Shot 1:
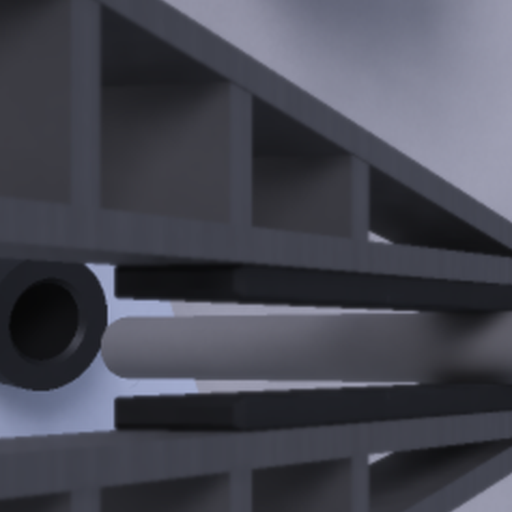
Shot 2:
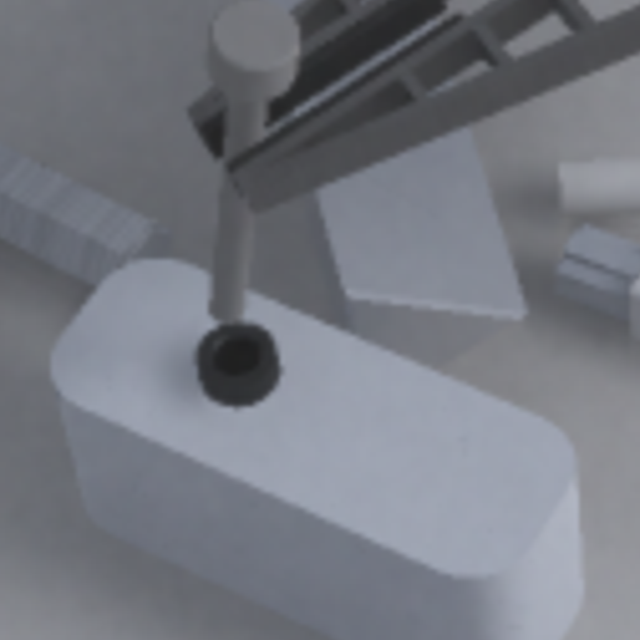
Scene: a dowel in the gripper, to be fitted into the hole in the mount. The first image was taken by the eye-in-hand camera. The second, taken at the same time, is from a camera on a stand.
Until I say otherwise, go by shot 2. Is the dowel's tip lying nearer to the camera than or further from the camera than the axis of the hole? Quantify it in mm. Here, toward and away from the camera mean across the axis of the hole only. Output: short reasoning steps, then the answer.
Shot 2: tip at (226, 311), hole at (236, 354)
Shot 1: tip at (125, 347), hole at (48, 322)
Let g be the gap along the axis, d the offset away from shot 2's camera, and s the offset to the right in shot 2
s ≈ -0.4 mm
In shot 2 it looks 7.0 mm out along the axis: 0.6 g + 0.8 d = 7.0
In shot 1 it looks 6.8 mm out along the axis: 0.63 g - 0.17 d - 0.75 s = 6.8
Solving: g = 10.5 mm, d = 0.8 mm
=> further, 0.8 mm
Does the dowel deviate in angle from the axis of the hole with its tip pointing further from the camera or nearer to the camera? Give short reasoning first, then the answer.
Tip at (226, 311)
50 mm back along its center line: (244, 130)
If it were straight, that would be at (190, 112)
The difference has a component of 23.8 px nearer to the camera
At about 5.06 px/mm, that's 23.8 / 5.06 = 4.7 mm
Its tail end leans asin(4.7 / 50) = 5° that way, so its tip points further from the camera
=> further
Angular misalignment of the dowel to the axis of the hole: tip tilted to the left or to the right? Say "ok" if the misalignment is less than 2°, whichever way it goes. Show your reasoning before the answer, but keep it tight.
Tip at (226, 311)
50 mm back along its center line: (244, 130)
If it were straight, that would be at (190, 112)
The difference has a component of 50.3 px to the right
At about 6.66 px/mm, that's 50.3 / 6.66 = 7.6 mm
Its tail end leans asin(7.6 / 50) = 9° that way, so its tip points to the left
=> left
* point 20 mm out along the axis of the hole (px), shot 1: (199, 352)
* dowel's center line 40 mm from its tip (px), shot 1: (429, 347)
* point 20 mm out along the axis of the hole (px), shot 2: (223, 280)
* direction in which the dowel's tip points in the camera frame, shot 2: [-0.09, 0.55, 0.83]
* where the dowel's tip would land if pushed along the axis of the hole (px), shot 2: (233, 350)
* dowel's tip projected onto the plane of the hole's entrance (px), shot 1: (47, 332)
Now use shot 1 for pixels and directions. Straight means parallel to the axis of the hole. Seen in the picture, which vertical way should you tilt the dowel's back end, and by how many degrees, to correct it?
Down, 7°
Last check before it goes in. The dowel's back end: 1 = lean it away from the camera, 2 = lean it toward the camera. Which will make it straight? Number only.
1
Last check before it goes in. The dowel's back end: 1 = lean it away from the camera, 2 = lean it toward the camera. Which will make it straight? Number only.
1
